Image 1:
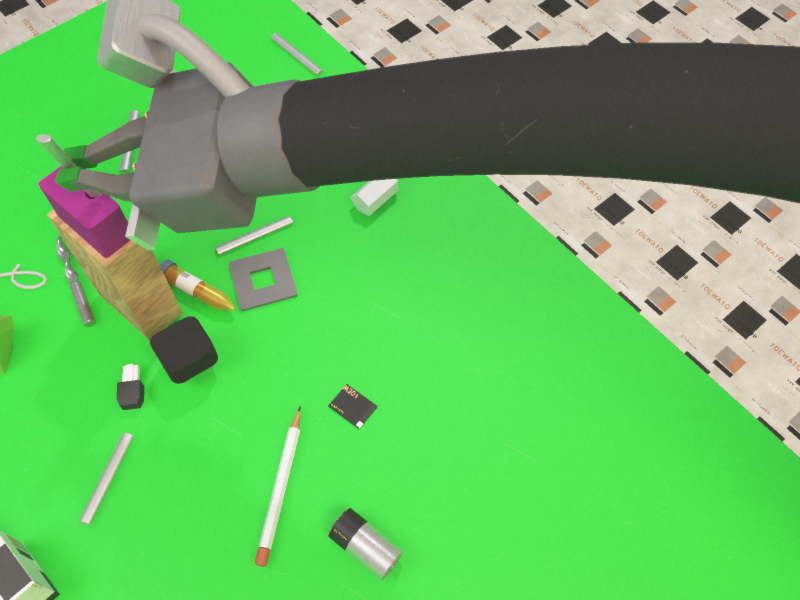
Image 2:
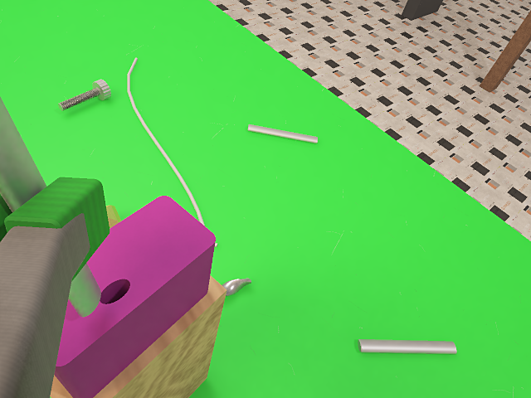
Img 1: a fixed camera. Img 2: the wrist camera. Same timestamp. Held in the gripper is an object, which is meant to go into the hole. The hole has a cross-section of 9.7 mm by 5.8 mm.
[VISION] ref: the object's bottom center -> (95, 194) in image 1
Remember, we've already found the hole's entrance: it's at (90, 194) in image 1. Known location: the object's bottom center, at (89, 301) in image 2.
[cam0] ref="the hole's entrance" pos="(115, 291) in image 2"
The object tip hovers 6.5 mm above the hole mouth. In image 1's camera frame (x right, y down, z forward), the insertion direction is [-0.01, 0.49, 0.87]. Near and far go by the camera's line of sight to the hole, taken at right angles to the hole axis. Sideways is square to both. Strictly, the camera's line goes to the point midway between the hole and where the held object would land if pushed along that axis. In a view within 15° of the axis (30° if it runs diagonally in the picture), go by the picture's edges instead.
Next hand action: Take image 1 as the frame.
Tilt the object's upper end 9 deg to the right and 6 deg further from the camera, pivoting on its bottom. Twist it 35 deg clockwise, as seen from its upper end. Shift the object 3 mm to the left and 7 mm further from the camera. Then push it straight in.
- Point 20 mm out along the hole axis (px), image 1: (80, 176)
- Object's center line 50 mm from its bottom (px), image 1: (61, 157)
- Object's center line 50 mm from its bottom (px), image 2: (5, 156)
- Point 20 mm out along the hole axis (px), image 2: (106, 254)
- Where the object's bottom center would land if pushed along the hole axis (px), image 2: (93, 312)
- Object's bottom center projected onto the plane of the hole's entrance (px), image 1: (98, 199)
